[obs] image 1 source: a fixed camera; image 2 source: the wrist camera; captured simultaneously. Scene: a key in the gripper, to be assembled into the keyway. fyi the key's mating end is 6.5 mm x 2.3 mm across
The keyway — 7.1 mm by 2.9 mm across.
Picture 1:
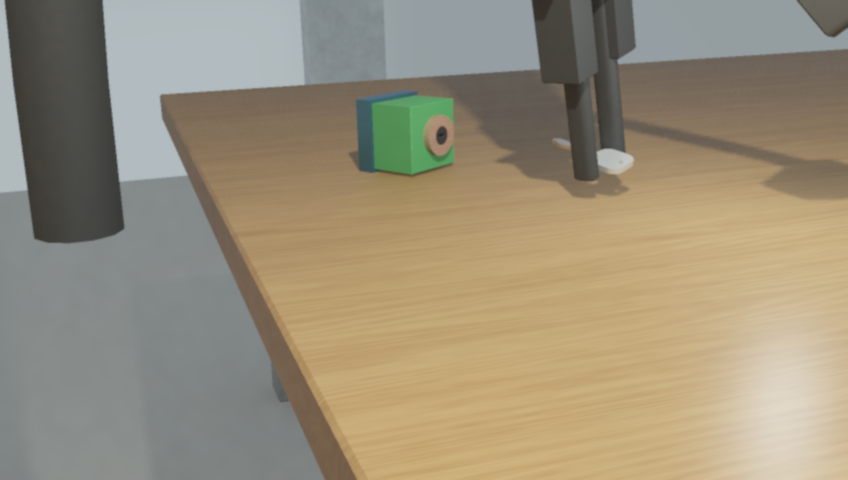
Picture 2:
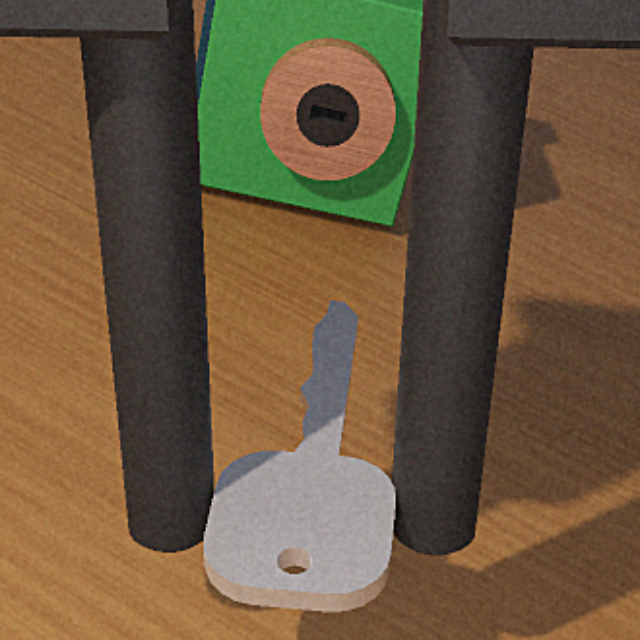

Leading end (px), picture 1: [553, 140]
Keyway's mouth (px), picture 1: [441, 135]
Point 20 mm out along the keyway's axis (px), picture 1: [466, 138]
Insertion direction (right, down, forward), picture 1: [-0.77, -0.16, 0.61]
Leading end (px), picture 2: [337, 307]
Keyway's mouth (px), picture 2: [328, 115]
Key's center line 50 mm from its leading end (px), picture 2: [292, 584]
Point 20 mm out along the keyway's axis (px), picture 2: [328, 156]
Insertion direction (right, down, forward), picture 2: [-0.01, -0.64, 0.77]
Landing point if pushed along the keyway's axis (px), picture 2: [332, 91]
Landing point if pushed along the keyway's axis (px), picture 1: [441, 128]
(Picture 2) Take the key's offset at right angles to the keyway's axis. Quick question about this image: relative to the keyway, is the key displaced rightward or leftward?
It's displaced rightward.
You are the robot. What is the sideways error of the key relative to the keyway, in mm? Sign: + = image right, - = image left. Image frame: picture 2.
+1 mm
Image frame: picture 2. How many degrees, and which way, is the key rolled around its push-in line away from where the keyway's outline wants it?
12° counterclockwise.
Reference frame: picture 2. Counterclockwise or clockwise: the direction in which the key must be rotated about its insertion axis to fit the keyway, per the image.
clockwise
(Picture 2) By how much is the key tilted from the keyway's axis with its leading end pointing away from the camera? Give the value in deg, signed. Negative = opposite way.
-9
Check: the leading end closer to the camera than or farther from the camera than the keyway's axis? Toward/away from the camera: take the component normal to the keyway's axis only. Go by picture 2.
Closer
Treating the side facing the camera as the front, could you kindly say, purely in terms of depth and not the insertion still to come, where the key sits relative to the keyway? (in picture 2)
In front of it
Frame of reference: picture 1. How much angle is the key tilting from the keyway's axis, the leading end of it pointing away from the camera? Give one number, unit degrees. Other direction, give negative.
2
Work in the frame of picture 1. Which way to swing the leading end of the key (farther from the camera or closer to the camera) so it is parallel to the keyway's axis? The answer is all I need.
Closer
